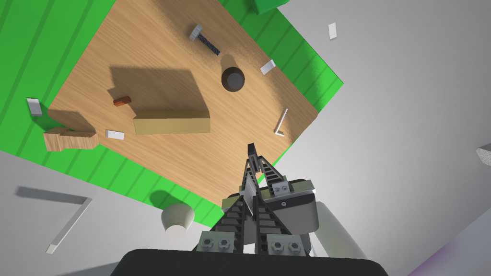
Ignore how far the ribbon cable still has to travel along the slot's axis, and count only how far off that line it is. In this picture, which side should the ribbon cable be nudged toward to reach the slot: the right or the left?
It should be nudged toward the right.

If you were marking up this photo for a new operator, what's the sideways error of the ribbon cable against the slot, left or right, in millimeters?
Left, 2.7 mm

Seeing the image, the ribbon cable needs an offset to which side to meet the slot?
The right

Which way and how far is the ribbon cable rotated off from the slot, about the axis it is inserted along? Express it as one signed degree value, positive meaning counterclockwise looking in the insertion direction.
+8°

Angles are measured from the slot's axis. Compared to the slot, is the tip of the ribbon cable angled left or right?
Right.

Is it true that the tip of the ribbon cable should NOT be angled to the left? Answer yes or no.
no

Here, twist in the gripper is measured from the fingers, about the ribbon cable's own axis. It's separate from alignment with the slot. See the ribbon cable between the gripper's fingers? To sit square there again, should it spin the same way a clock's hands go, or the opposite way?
It should spin the same way as a clock's hands, by 26°.

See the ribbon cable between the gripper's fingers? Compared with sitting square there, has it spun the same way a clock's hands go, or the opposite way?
It has spun the opposite way to a clock's hands, by 26°.

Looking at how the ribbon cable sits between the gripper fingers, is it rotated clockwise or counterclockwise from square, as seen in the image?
Counterclockwise

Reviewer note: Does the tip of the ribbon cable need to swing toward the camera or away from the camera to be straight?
The tip needs to swing 4° toward the camera.

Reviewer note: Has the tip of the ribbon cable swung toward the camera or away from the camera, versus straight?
The tip has swung 4° away from the camera.
